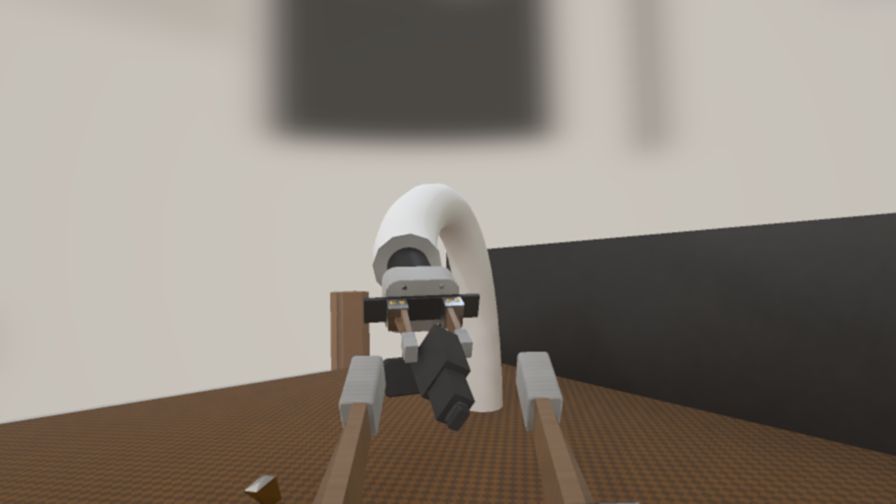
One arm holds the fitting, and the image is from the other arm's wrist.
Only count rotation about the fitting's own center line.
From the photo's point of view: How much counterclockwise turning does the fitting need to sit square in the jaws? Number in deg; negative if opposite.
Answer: 30
